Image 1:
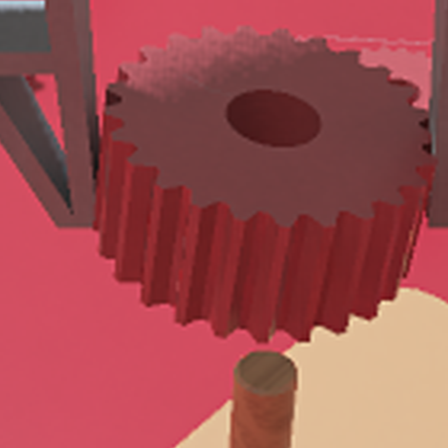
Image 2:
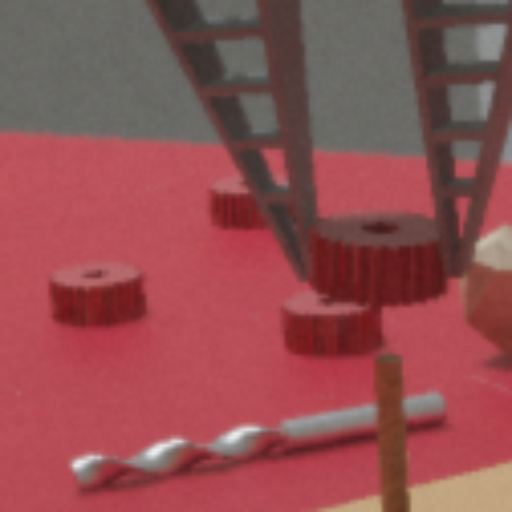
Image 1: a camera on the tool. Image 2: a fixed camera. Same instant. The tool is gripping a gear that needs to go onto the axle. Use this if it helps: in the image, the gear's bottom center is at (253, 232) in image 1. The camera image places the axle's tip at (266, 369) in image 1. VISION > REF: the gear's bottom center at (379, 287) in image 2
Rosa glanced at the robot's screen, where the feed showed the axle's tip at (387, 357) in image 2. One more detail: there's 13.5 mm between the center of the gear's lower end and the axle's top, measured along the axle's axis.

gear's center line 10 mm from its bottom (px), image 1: (269, 138)
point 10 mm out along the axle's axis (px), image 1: (273, 285)
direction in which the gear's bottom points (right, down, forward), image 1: [-0.15, 0.77, 0.63]
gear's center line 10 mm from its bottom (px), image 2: (380, 238)
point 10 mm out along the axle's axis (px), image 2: (385, 308)
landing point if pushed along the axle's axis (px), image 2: (383, 352)
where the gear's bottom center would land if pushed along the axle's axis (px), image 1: (244, 347)
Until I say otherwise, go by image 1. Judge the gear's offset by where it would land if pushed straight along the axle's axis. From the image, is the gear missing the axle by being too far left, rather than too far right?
Yes
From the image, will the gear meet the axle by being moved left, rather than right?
No
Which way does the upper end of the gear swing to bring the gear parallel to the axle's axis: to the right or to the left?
left
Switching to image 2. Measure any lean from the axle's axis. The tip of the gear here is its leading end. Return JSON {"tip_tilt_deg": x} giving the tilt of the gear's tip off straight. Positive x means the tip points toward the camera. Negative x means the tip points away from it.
{"tip_tilt_deg": -2}
